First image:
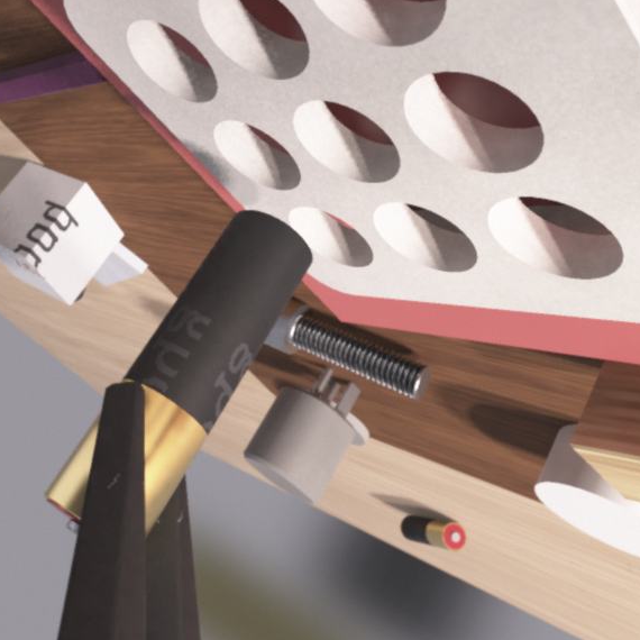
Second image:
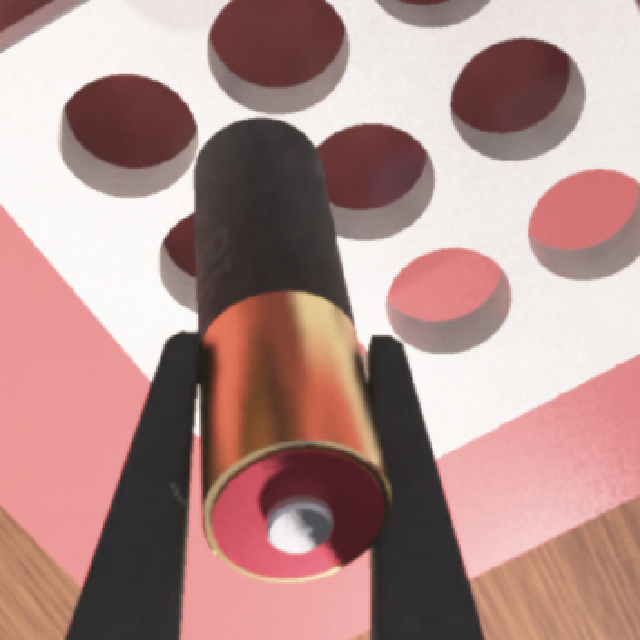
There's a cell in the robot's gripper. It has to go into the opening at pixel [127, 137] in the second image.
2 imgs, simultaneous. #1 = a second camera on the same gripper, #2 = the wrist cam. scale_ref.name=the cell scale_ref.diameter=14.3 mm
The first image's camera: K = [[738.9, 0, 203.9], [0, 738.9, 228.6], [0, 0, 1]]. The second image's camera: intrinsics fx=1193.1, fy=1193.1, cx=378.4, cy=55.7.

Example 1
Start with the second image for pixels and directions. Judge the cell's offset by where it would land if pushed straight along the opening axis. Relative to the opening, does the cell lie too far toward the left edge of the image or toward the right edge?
It lies too far toward the right edge.

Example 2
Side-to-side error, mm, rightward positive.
15 mm

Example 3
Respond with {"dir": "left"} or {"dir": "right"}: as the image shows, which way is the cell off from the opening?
{"dir": "right"}

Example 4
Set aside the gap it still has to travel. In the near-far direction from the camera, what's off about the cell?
It's too near the camera.

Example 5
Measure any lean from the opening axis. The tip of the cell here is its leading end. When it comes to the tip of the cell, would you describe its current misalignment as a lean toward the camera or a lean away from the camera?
Toward

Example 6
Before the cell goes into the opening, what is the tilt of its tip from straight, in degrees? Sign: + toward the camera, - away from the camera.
+2°

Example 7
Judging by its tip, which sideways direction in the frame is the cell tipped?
Left
